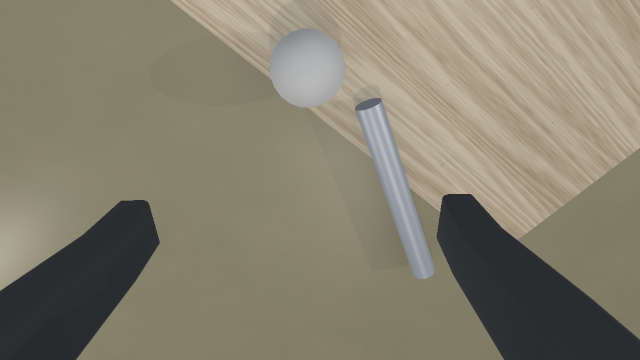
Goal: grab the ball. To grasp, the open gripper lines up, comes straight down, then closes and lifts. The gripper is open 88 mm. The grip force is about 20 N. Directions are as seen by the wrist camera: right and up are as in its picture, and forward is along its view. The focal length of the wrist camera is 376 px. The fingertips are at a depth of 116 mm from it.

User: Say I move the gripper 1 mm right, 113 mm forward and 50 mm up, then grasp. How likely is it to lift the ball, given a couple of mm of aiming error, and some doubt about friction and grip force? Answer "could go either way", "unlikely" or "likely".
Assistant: unlikely

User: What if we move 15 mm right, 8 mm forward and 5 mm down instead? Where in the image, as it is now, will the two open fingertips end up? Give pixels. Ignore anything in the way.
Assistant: (210, 235) and (477, 231)

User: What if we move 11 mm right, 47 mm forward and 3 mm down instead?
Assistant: (227, 217) and (430, 213)

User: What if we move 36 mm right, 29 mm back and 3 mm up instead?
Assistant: (253, 225) and (634, 218)

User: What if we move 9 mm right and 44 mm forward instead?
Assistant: (219, 211) and (426, 207)

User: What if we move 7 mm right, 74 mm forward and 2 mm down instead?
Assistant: (231, 210) and (405, 206)
